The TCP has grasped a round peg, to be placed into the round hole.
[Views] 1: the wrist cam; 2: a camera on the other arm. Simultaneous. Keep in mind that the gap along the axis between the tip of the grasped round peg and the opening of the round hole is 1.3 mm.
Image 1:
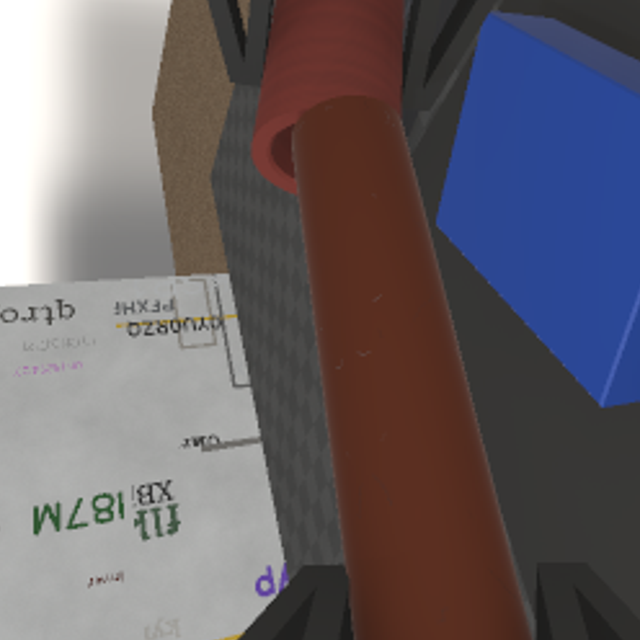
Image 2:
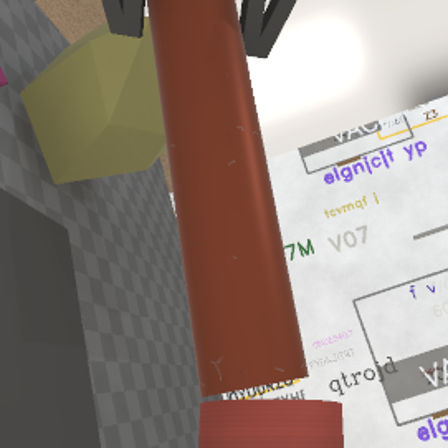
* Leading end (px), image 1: [347, 136]
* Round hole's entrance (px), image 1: [326, 158]
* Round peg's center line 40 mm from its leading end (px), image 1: [427, 559]
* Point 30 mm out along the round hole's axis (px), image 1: [299, 442]
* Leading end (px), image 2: [255, 387]
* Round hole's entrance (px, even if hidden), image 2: [271, 404]
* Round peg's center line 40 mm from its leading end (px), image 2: [199, 53]
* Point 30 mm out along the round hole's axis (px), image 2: [271, 166]
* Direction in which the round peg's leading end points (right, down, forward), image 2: [0.18, 0.94, -0.28]
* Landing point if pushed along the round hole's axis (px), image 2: [255, 400]
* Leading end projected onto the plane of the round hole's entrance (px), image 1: [348, 126]
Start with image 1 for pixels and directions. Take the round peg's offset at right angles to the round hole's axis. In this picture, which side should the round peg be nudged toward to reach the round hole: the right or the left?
It should be nudged toward the left.
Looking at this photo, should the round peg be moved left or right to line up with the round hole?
It should be moved left.
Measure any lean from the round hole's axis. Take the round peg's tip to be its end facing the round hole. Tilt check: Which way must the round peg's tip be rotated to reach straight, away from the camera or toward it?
The tip must be rotated 5° toward the camera.
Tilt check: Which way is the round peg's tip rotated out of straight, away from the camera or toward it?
The tip is rotated 5° away from the camera.
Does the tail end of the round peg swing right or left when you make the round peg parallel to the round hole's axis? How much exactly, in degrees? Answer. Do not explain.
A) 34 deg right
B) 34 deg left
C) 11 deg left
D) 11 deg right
C
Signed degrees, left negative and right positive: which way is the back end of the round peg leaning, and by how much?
+11°
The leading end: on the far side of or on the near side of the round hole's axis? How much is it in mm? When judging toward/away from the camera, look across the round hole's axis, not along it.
Near side, 5 mm
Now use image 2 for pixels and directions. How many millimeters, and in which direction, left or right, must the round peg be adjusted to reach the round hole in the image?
2 mm, right
